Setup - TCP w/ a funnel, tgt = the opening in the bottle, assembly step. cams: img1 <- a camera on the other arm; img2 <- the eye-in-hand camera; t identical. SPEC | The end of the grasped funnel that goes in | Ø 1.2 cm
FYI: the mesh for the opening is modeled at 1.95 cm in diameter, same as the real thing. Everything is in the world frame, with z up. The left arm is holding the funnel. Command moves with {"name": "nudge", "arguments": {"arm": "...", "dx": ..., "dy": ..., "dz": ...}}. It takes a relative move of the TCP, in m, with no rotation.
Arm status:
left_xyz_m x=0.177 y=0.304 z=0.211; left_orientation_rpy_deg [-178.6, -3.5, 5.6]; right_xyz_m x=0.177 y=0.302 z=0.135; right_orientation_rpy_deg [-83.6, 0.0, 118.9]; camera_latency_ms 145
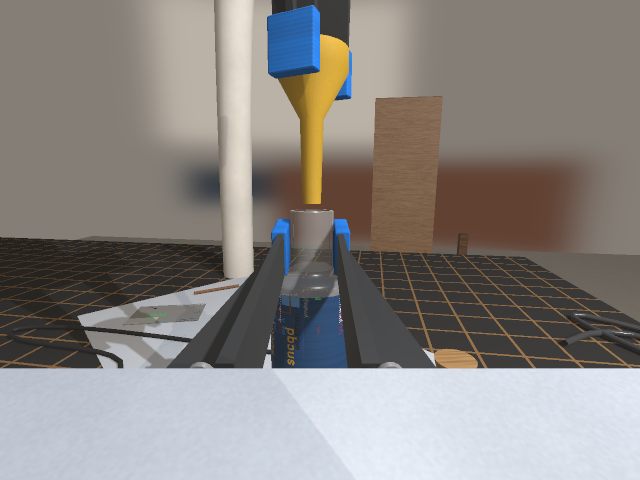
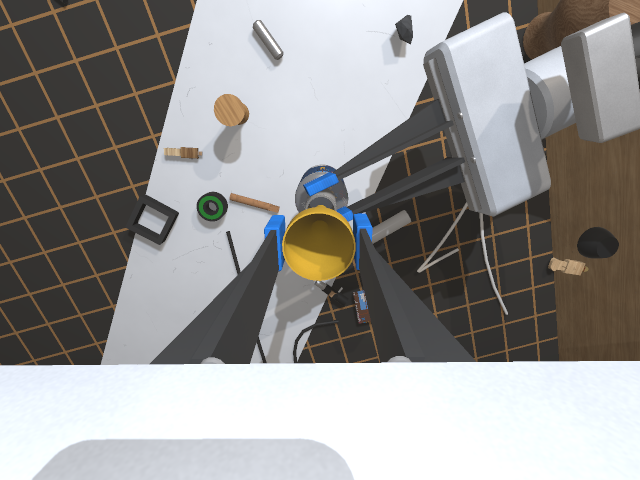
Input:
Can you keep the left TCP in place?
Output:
{"name": "nudge", "arguments": {"arm": "left", "dx": 0.000, "dy": 0.000, "dz": 0.000}}
